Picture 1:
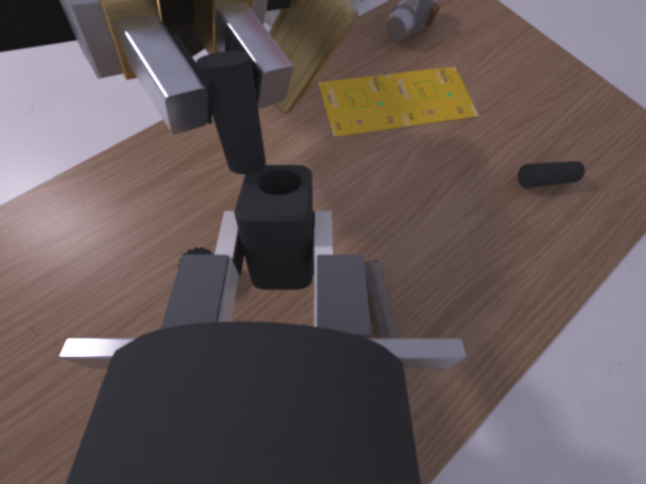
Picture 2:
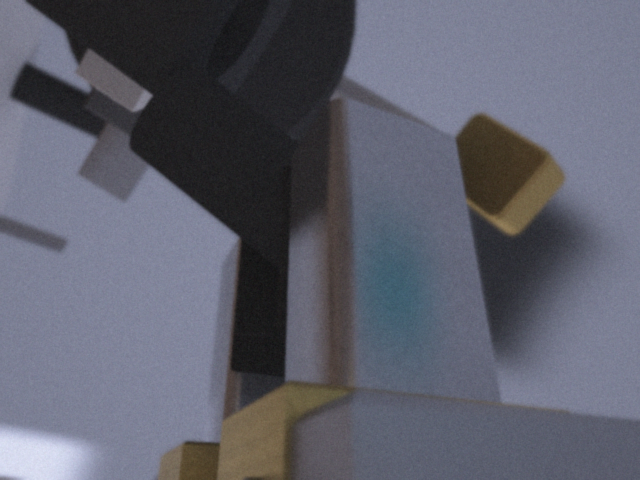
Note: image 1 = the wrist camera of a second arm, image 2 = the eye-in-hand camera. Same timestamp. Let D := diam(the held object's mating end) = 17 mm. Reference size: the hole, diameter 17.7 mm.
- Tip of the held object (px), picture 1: (247, 163)
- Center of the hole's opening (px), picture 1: (279, 182)
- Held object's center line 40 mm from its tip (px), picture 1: (224, 60)
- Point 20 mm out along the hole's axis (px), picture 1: (274, 134)
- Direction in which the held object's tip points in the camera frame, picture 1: [0.03, 0.71, 0.71]
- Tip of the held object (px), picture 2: (165, 109)
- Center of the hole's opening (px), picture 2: (238, 33)
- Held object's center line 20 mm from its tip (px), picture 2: (271, 192)
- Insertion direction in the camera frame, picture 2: [-0.81, -0.59, -0.08]
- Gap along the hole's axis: 0.4 mm
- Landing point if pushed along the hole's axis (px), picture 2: (163, 107)
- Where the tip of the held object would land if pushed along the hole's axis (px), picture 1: (247, 164)
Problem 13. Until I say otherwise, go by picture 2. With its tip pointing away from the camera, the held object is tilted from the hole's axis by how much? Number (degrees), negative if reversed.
-0.9
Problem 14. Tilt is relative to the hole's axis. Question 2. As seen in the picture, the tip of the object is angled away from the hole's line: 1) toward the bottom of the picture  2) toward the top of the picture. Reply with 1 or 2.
2
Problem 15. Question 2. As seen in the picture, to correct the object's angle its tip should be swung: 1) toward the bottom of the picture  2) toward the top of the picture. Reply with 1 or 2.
1
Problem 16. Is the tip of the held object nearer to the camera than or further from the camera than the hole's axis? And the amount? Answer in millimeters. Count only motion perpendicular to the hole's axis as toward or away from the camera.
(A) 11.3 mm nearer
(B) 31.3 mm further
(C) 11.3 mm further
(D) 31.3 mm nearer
A
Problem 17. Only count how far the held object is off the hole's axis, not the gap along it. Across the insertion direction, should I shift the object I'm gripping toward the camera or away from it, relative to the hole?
I should shift it away from the camera.
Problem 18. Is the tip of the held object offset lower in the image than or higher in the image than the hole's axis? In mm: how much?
Lower, 16.3 mm
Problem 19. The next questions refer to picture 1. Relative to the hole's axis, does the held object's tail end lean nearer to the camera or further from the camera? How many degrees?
Nearer, 0.3 deg
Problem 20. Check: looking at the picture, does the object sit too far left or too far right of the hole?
Too far left
